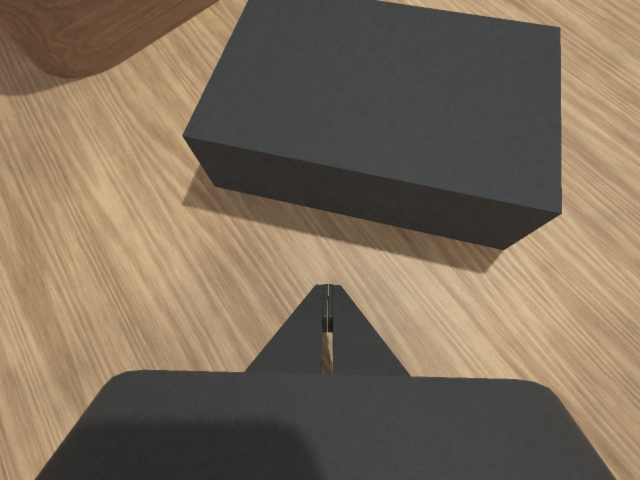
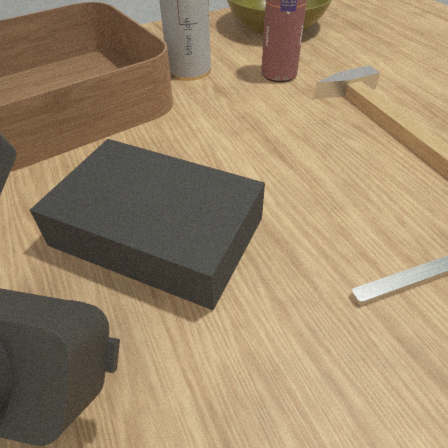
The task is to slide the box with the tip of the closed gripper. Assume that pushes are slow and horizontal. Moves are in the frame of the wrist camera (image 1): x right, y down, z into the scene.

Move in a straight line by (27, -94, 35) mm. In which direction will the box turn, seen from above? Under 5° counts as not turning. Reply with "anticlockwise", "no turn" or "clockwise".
no turn

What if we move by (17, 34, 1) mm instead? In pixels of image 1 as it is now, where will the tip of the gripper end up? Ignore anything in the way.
(365, 365)

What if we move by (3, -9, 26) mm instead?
(332, 266)
